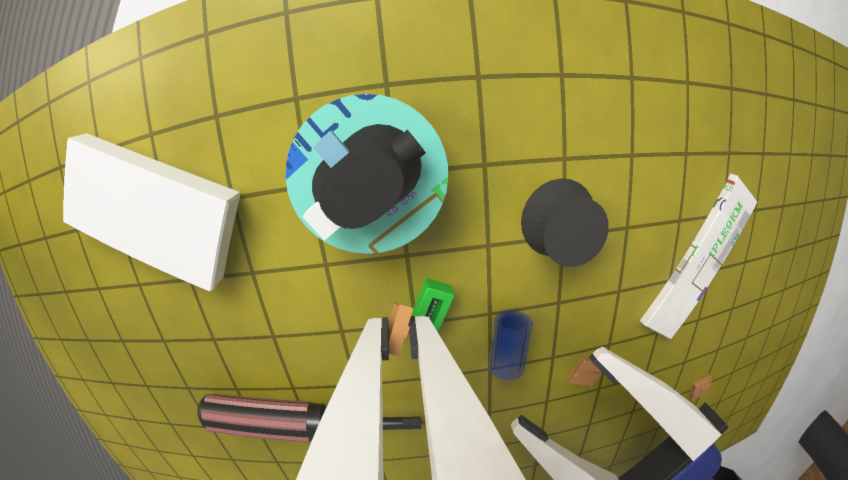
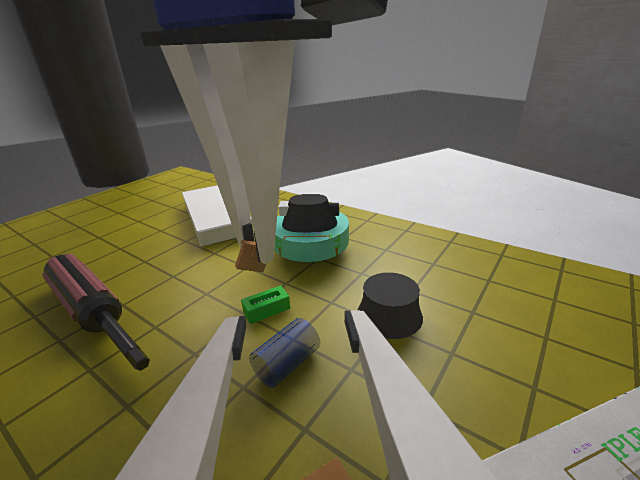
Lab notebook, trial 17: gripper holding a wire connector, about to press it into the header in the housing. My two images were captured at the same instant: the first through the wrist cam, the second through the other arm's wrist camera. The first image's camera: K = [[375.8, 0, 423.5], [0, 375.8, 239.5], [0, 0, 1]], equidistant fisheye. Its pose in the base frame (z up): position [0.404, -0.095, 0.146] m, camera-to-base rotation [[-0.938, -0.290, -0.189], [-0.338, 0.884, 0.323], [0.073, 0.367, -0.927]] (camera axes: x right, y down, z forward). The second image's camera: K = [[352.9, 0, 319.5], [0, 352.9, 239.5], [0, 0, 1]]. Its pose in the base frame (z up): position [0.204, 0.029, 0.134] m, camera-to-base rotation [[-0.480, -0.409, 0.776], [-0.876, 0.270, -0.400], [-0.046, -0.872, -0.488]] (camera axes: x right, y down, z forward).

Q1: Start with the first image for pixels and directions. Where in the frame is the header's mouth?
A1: (431, 315)

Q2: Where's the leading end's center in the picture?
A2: (393, 323)

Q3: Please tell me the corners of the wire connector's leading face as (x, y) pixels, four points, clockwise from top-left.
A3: (393, 302), (404, 305), (392, 345), (381, 342)

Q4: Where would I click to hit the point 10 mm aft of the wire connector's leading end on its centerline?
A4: (396, 327)

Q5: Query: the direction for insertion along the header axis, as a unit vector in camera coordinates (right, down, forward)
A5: [-0.07, -0.37, 0.93]

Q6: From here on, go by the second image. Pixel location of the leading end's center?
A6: (249, 269)

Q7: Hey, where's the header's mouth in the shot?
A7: (265, 297)

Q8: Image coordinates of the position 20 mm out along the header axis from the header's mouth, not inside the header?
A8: (260, 268)

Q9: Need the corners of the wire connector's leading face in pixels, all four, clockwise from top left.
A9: (234, 265), (261, 269), (263, 272), (236, 269)

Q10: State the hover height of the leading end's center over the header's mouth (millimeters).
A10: 10.6

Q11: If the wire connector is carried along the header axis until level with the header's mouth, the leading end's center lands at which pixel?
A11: (251, 284)

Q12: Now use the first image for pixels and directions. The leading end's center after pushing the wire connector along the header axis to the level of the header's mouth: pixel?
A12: (393, 309)

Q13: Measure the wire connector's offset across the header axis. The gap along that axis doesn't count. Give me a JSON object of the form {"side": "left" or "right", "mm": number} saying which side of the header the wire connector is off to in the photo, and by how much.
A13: {"side": "left", "mm": 16.1}

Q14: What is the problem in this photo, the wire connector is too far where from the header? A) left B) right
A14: A

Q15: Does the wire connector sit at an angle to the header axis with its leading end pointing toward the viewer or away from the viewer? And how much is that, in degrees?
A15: 25.0 degrees away

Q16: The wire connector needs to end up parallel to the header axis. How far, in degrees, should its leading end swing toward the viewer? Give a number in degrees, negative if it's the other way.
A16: 25.0

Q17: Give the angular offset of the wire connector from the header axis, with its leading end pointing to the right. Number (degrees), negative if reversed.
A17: -9.9

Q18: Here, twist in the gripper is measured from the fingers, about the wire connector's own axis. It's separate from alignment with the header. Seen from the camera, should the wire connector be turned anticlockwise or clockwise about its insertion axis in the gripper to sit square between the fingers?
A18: Anticlockwise

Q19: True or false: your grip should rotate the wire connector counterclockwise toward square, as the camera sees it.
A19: True

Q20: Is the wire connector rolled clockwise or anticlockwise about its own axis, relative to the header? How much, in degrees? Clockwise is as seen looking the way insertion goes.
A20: 0.9 degrees clockwise

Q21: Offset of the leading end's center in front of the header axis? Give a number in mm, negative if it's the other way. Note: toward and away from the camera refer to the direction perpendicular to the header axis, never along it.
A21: 4.5

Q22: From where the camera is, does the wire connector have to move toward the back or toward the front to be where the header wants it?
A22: back

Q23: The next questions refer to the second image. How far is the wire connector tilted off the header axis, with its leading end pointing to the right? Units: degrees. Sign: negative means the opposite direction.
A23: -25.8

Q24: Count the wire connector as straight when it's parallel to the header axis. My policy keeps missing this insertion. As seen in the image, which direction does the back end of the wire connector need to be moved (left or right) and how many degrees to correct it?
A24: Left, 25.8 degrees
